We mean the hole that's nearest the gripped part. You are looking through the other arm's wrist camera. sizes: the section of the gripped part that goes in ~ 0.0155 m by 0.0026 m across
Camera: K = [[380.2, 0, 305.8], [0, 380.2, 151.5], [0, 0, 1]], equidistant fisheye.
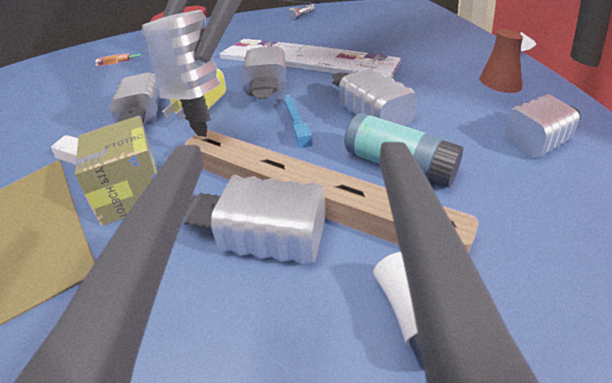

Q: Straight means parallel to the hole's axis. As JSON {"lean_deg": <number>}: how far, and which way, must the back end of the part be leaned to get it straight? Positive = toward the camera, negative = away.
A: {"lean_deg": 8.5}
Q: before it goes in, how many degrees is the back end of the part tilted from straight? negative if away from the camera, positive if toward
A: -8.5°
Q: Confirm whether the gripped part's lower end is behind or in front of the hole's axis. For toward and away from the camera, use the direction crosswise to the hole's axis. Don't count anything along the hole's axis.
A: Behind
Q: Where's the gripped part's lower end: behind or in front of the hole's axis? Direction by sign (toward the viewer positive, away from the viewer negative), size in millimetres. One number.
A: -5.7
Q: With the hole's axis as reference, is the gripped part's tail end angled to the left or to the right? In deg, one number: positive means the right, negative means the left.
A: -2.8
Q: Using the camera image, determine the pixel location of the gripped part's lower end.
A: (202, 136)
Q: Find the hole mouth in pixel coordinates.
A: (212, 142)
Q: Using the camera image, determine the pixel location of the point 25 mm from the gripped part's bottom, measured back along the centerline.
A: (192, 99)
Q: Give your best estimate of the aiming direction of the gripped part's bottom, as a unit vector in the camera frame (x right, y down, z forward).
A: [0.15, 0.87, 0.48]
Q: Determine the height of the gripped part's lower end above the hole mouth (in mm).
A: 2.3
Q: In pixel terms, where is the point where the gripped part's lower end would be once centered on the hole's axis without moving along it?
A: (211, 138)
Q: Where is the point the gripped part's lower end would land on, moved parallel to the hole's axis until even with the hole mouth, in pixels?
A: (203, 139)
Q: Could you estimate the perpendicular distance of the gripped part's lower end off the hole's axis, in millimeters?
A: 7.6
